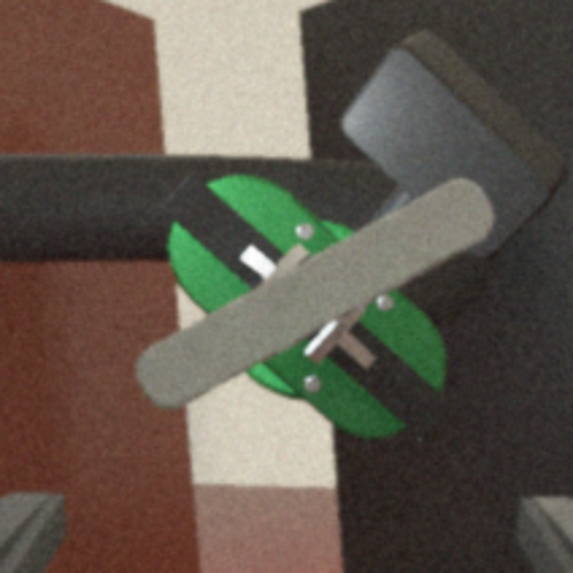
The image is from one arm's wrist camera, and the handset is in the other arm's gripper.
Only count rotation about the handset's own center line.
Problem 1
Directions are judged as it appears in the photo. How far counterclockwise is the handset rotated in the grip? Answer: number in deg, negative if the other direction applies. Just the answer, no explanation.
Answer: -19
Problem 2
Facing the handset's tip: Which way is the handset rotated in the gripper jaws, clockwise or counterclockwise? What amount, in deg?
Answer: clockwise, 19 degrees
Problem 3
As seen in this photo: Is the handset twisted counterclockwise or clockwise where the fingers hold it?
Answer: clockwise
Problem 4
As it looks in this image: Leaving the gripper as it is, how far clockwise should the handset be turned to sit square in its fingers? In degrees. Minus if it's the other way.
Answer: -19
